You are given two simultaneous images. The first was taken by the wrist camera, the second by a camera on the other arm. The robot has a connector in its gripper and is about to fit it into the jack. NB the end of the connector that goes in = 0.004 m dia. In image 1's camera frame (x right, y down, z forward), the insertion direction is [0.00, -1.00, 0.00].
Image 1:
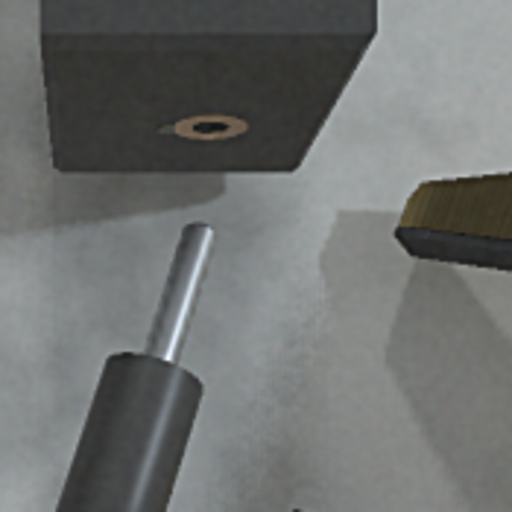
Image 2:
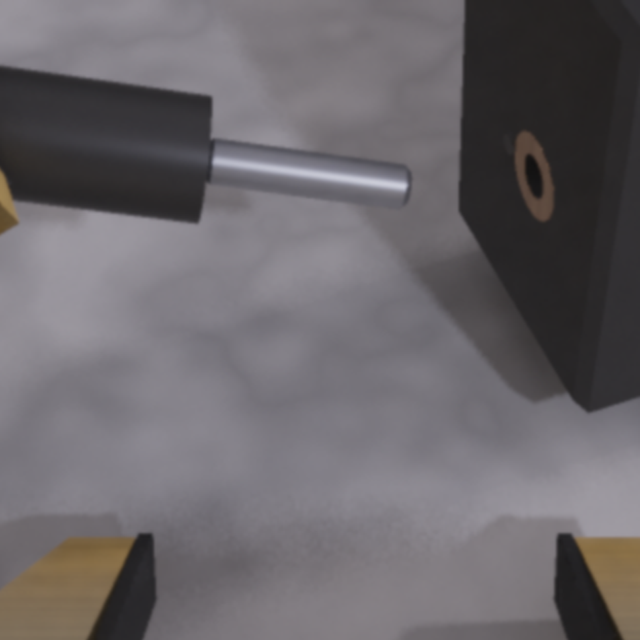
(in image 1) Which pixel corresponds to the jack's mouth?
(210, 127)
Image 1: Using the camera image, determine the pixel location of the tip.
(201, 229)
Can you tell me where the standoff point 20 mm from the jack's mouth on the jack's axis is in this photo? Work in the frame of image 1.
(210, 307)
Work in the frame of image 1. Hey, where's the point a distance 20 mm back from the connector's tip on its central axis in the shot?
(148, 393)
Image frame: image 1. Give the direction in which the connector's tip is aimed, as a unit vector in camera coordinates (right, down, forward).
[0.30, -0.92, 0.24]
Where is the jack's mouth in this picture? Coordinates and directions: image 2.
(534, 176)
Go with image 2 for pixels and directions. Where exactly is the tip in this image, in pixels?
(408, 187)
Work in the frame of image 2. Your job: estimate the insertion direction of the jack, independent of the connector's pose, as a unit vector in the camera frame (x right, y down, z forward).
[0.94, -0.30, 0.17]
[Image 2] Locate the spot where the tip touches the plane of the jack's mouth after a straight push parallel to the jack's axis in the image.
(530, 153)
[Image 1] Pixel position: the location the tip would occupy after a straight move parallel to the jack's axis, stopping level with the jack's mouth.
(201, 122)
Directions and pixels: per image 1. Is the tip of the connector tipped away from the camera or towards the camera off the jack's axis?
Away
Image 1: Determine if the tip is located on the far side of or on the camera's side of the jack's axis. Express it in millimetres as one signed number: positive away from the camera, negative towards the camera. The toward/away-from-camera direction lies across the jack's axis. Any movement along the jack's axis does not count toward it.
-1.9
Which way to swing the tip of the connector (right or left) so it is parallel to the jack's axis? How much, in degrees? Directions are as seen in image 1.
16 deg left
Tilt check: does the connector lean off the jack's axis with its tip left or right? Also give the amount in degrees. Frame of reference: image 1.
16 deg right
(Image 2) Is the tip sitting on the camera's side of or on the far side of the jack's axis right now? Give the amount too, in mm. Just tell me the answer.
0.5 mm to the camera's side
